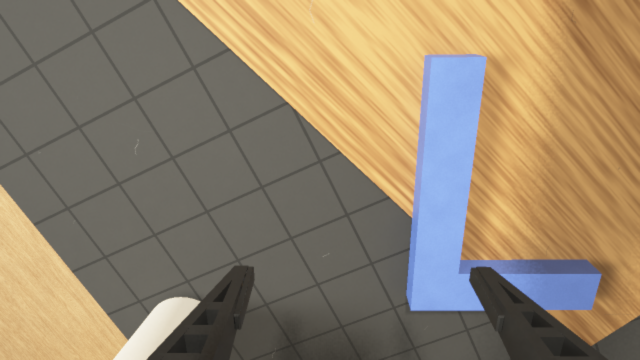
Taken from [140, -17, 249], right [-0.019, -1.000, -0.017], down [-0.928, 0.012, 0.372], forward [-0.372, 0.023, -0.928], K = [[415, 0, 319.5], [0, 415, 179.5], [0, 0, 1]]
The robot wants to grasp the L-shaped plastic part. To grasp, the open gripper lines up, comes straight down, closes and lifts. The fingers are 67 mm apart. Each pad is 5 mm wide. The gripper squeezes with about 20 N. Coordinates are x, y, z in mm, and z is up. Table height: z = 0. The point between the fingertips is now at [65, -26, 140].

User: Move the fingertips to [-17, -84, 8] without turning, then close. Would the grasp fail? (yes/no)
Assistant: no

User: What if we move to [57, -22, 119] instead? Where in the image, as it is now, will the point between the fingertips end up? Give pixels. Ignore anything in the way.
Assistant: [345, 258]

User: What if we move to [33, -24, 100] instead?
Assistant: [348, 282]

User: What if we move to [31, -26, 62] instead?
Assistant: [348, 240]

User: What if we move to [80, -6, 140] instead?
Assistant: [294, 231]
